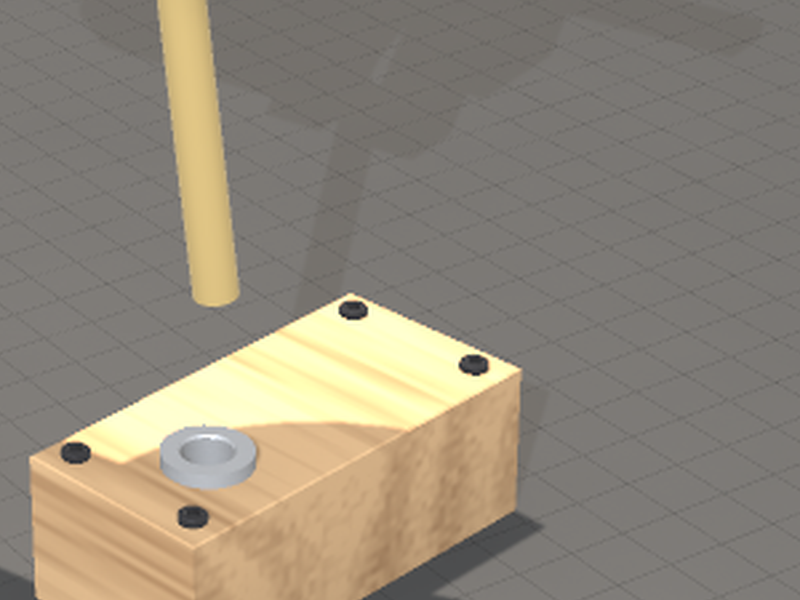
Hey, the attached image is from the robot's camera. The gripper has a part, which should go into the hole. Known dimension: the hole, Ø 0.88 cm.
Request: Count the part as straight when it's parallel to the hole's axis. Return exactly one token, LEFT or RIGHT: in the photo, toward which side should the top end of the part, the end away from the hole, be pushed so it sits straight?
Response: RIGHT
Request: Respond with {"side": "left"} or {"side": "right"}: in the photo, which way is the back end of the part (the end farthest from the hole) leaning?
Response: {"side": "left"}
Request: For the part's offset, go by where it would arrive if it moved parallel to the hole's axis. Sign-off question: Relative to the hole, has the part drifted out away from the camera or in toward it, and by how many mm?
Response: Out away from the camera, 4.0 mm
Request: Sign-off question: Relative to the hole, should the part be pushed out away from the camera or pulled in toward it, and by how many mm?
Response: In toward the camera, 4.0 mm
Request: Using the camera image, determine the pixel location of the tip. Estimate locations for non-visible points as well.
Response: (216, 294)
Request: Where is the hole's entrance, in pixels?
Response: (207, 449)
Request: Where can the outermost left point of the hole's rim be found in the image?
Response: (180, 449)
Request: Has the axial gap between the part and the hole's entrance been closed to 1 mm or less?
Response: No
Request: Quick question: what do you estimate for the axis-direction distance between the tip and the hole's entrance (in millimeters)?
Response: 27.6 mm
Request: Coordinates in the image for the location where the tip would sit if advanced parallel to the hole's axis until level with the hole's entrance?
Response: (217, 436)
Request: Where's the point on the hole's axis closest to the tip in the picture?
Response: (205, 306)
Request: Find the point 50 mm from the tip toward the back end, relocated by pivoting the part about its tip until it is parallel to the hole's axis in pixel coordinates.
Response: (213, 18)
